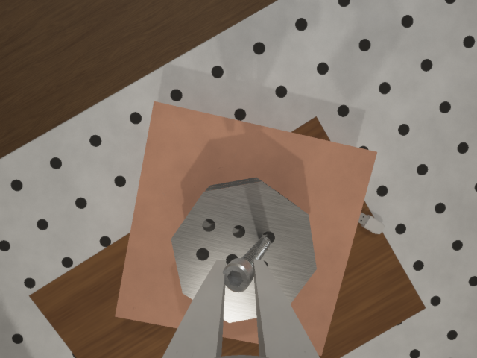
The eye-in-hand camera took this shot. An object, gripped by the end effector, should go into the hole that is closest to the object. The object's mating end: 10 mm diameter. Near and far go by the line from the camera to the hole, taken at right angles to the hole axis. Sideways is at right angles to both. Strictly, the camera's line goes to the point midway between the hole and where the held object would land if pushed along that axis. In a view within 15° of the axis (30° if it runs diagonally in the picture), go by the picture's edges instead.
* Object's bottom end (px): (264, 242)
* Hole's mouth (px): (268, 237)
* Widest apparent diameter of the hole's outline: 13 px
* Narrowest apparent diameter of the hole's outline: 13 px
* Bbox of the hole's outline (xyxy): [261, 231, 274, 244]
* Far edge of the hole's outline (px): (270, 243)
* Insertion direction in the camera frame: [-0.02, -0.09, 1.00]
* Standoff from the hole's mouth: 2.8 mm
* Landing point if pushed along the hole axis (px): (264, 241)
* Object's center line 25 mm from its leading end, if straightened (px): (269, 256)
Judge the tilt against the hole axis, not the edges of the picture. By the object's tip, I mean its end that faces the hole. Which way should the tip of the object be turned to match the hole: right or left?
Left
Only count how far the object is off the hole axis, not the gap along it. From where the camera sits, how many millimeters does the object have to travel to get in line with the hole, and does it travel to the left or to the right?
4.0 mm, to the right
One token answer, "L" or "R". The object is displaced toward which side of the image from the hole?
L
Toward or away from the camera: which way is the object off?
Away from the camera
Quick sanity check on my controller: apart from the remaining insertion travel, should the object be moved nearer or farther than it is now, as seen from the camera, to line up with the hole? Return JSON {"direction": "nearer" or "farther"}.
{"direction": "nearer"}
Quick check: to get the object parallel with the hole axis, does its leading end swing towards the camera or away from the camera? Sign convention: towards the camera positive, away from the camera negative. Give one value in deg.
12.1
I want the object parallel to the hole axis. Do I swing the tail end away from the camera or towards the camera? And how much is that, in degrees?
12.1° away
